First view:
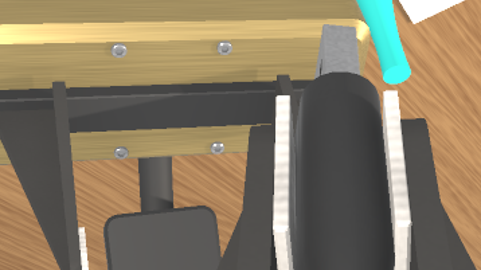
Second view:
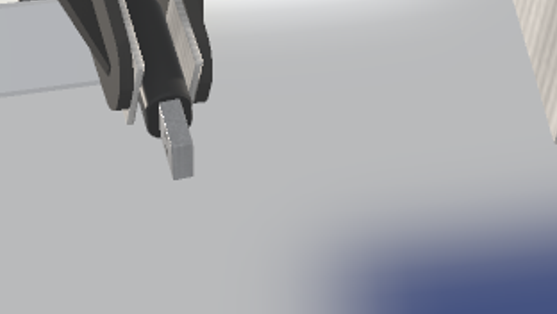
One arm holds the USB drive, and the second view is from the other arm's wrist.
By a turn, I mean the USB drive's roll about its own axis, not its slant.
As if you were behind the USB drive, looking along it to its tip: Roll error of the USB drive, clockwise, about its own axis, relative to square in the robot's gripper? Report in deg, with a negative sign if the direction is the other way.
10
